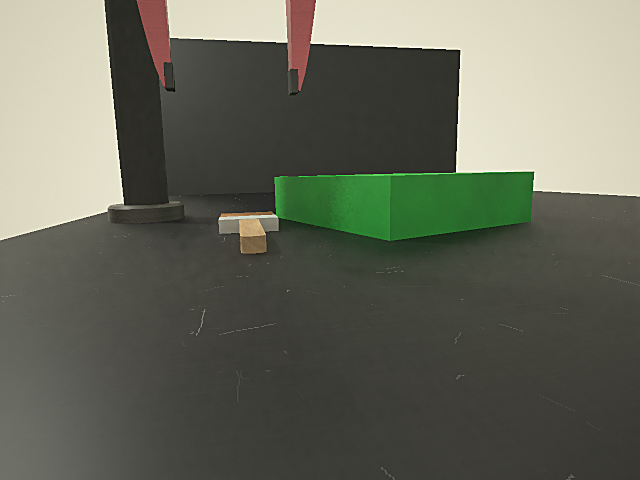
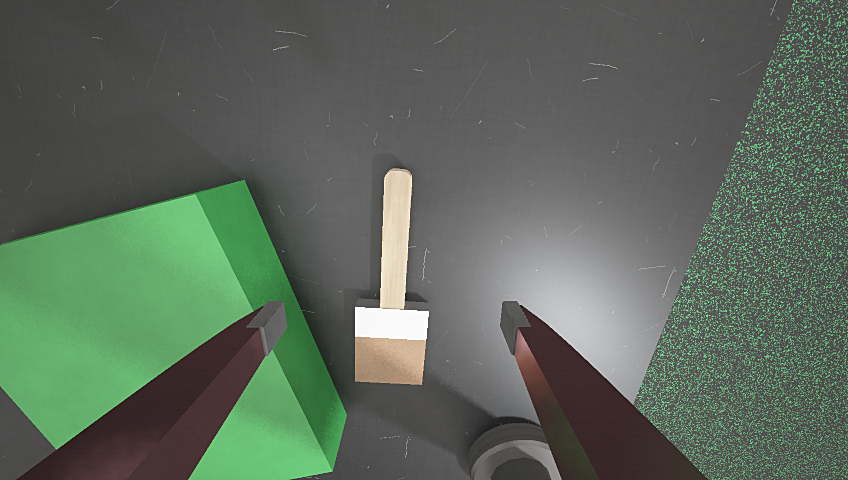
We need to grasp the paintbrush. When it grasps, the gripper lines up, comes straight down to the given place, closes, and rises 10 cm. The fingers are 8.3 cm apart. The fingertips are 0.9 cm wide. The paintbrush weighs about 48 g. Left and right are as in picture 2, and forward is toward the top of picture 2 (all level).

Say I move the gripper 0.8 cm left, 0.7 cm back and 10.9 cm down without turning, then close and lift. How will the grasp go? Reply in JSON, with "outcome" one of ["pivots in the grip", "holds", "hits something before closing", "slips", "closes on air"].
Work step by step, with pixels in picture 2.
Open fingertips: (336, 237) and (452, 237)
Their height above the table: 0.5 cm
Way in: clear.
The fingers overlap it by 0.7 cm from their tips.
Width at the pads: 1.8 cm
Once gripped, the pads press on it head-on.
Weight: about 48 g
Center of mass: (392, 309), 5.8 cm horizontally from the middle of where it's gripped
The pads can hold that.
Answer: {"outcome": "holds"}

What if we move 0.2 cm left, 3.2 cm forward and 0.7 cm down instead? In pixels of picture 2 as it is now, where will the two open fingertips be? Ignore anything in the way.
(274, 230) and (497, 231)

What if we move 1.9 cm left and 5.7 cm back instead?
(262, 424) and (448, 423)
